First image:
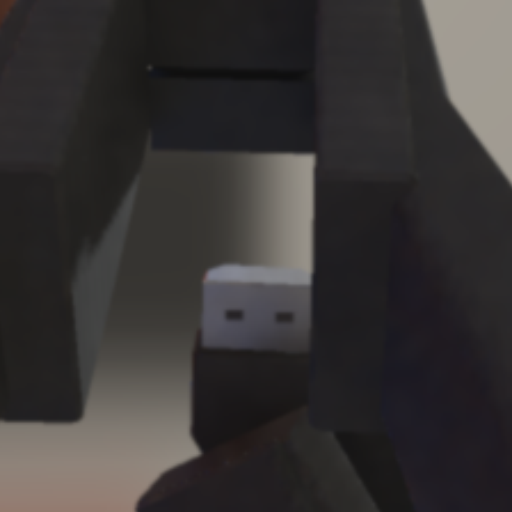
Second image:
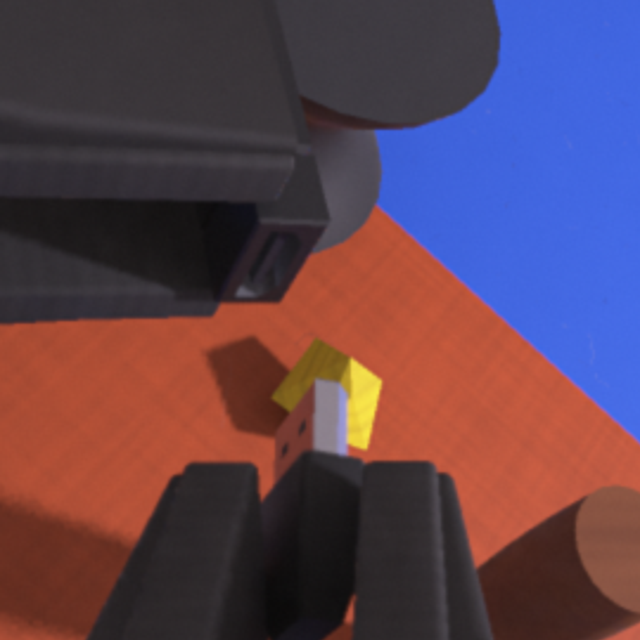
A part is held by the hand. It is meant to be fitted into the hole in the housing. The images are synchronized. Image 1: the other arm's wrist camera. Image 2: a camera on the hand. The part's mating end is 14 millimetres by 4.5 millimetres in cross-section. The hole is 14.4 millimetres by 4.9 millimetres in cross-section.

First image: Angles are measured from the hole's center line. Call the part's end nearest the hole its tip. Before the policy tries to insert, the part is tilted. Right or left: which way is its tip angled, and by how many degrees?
Right, 2 degrees
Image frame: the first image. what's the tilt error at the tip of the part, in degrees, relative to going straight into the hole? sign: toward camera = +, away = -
-14°
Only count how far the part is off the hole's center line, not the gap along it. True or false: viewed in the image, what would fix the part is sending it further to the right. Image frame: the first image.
False
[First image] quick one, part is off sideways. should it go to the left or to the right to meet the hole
to the left
